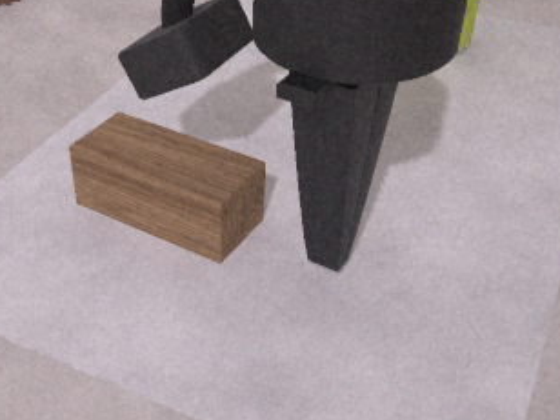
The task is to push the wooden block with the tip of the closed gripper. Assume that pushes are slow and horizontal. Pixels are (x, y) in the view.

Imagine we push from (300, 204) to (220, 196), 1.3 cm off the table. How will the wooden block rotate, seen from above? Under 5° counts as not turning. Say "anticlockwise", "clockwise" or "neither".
neither
